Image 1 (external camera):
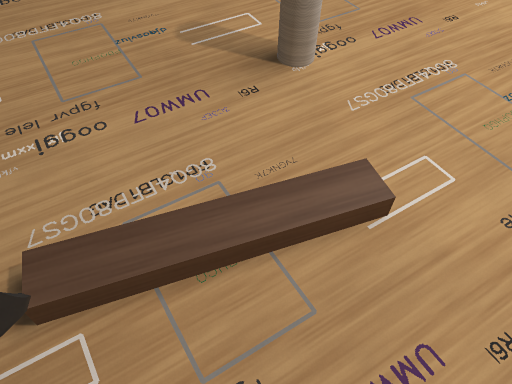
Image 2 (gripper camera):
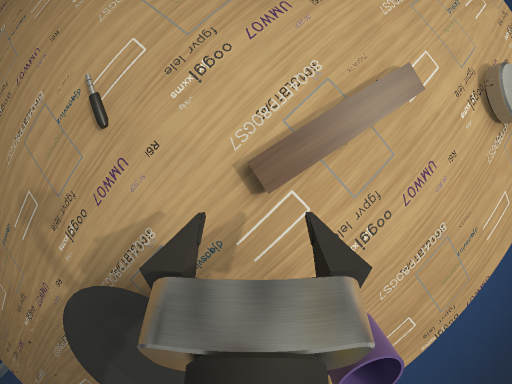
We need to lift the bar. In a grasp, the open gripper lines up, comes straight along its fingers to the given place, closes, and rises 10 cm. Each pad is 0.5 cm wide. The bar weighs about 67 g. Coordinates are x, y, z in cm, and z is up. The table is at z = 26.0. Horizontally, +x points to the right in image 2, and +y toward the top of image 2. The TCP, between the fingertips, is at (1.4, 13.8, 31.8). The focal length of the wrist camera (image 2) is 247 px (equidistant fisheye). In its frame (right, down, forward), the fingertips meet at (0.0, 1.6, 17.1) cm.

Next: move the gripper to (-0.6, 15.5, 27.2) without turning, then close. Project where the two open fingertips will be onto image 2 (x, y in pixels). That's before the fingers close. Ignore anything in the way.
(193, 184) and (273, 183)

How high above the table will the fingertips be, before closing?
1.2 cm

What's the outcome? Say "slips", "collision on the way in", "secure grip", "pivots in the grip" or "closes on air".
collision on the way in
